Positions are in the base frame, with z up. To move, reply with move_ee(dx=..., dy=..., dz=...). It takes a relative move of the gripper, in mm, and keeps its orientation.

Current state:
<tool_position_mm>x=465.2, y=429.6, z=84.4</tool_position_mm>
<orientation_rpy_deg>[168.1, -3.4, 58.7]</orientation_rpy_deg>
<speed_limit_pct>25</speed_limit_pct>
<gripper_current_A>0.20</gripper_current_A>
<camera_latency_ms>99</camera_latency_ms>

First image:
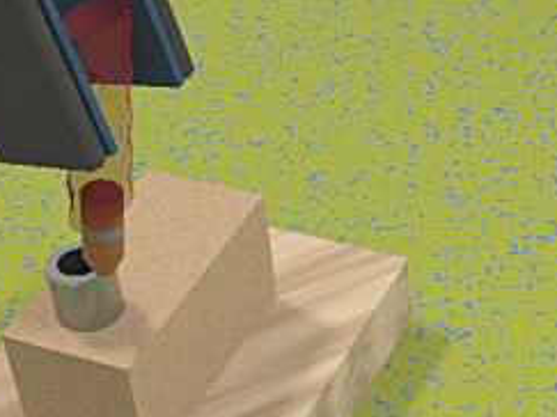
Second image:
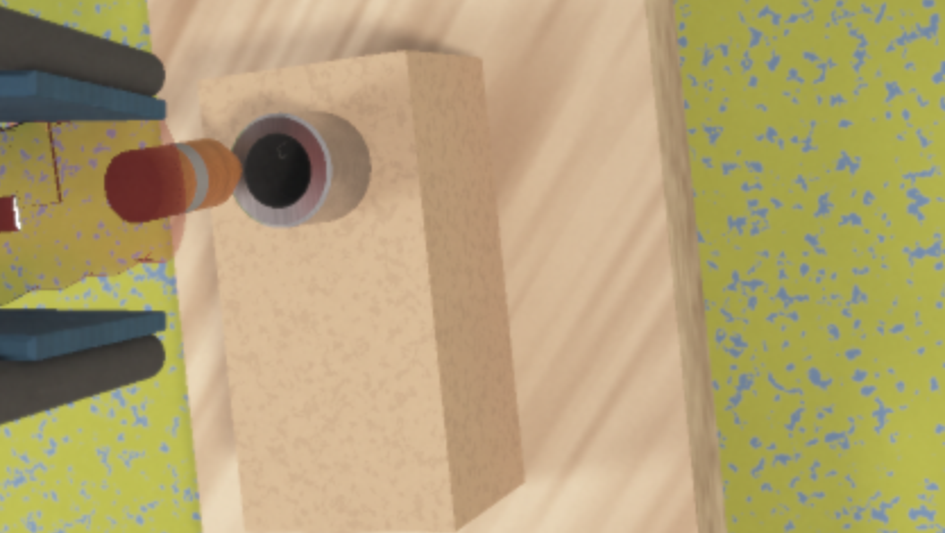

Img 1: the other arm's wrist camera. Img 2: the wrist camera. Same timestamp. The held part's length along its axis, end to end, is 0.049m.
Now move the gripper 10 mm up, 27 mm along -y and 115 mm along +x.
move_ee(dx=115.0, dy=-27.0, dz=10.0)

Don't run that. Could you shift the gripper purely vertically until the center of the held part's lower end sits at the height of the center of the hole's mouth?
move_ee(dx=0.0, dy=0.0, dz=-0.4)
